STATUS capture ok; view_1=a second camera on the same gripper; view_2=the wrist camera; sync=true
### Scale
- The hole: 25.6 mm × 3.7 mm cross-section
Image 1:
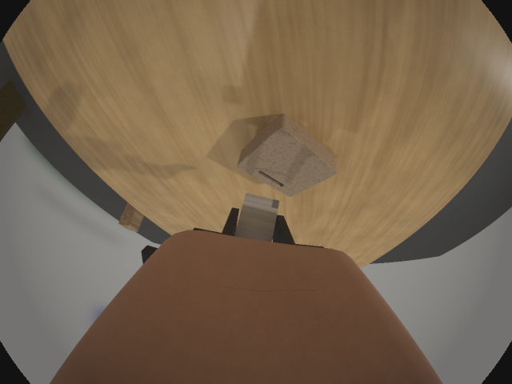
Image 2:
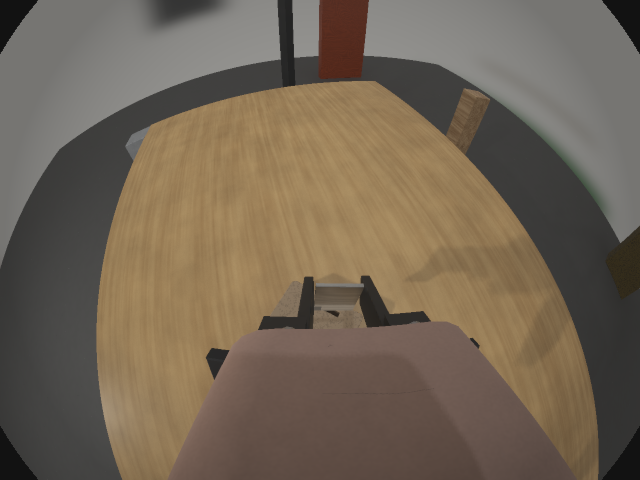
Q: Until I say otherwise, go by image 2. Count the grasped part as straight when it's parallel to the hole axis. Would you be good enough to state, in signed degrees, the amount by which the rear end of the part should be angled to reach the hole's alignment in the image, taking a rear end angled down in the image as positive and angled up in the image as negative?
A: +7°
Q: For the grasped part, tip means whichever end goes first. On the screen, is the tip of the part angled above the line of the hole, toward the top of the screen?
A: No
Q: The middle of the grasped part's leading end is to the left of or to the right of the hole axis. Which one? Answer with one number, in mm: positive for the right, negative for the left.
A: 5.4
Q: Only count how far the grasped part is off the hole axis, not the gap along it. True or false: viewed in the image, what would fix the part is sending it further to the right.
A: False
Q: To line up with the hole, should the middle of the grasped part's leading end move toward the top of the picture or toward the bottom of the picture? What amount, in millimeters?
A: Up, 7.9 mm
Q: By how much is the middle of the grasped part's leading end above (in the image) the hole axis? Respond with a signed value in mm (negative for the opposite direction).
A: -7.9
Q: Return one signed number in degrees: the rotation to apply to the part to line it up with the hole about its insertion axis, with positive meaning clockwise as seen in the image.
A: 29
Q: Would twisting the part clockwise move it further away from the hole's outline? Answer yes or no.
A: No
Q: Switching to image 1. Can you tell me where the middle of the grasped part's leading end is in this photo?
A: (262, 197)
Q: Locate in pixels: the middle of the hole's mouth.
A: (271, 179)
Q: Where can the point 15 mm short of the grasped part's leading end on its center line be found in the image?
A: (258, 217)
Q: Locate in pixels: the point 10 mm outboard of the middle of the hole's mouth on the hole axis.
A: (269, 189)
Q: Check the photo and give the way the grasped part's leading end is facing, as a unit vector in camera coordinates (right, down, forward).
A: [0.21, -0.87, 0.44]
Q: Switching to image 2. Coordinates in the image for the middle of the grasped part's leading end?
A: (332, 309)
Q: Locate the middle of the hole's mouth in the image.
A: (323, 306)
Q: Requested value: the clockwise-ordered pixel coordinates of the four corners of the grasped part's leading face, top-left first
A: (313, 307), (352, 307), (352, 310), (313, 310)
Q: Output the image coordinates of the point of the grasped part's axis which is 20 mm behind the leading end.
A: (337, 295)
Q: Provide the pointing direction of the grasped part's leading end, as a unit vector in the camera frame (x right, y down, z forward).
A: [-0.07, 0.63, 0.78]
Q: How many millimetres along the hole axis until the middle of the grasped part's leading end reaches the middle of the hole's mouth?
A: 22.5 mm
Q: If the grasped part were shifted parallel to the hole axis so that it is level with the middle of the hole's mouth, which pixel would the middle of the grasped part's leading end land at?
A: (330, 317)
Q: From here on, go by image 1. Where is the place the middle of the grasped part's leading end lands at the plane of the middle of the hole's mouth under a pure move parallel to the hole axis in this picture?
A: (266, 172)
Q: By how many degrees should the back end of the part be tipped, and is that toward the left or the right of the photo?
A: 4°, toward the right.
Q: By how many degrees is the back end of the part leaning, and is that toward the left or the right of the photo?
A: 4°, toward the left.
